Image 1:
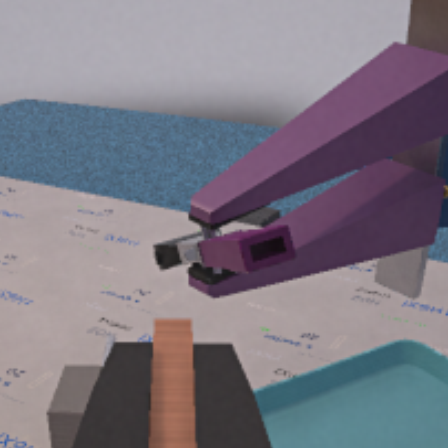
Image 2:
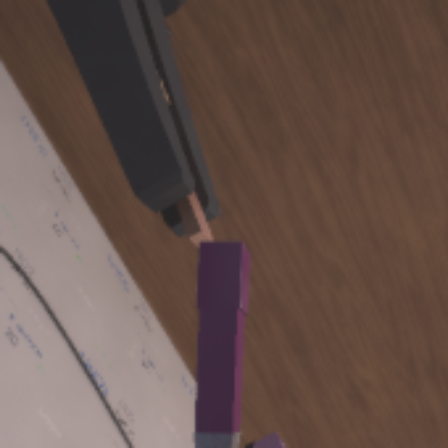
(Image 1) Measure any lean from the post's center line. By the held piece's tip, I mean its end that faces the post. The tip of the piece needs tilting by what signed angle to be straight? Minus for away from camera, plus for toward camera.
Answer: -26.5°
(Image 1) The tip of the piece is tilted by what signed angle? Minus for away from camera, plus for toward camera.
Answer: +26.5°
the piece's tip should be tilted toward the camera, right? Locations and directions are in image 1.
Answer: no
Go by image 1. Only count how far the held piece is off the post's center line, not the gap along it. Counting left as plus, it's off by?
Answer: -22 mm
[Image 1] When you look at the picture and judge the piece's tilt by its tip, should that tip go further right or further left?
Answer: The tip should go further left.
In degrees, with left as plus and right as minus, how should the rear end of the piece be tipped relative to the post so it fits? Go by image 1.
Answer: -16.7°
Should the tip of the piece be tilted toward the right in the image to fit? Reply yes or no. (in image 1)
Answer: no
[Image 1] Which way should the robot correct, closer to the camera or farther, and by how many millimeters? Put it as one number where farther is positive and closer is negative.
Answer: +6 mm
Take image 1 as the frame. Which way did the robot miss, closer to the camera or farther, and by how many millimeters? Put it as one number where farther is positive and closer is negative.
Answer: -6 mm
